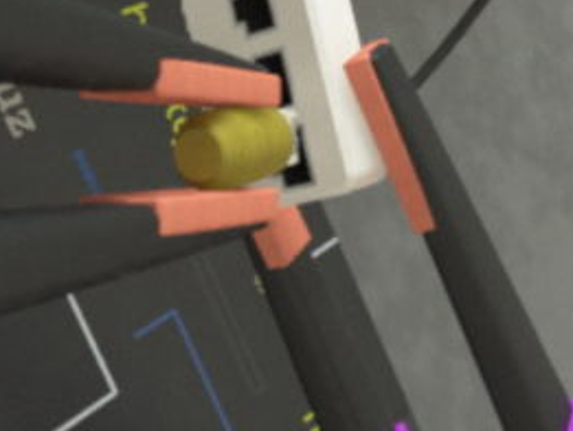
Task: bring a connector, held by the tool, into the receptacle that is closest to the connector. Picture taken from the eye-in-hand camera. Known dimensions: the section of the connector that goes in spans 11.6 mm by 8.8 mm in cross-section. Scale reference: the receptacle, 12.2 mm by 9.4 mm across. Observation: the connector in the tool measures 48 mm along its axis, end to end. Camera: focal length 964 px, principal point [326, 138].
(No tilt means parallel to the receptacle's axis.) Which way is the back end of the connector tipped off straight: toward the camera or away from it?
The back end is tipped toward the camera.
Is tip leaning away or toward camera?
away
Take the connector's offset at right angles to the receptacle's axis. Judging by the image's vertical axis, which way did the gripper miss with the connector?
Up
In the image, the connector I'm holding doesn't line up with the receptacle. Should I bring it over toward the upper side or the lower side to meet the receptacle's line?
lower
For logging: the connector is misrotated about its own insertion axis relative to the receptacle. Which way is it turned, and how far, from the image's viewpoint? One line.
clockwise 11.9 degrees
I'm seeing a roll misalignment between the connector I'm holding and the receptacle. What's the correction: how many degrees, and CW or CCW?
11.9° CCW
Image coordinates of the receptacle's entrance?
[292, 158]
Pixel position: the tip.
[282, 136]
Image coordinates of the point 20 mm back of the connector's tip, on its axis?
[252, 142]
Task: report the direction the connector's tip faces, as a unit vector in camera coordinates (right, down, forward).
[0.27, -0.07, 0.96]
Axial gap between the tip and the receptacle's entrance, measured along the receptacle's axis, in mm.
2 mm
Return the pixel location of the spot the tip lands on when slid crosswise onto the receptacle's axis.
[289, 159]
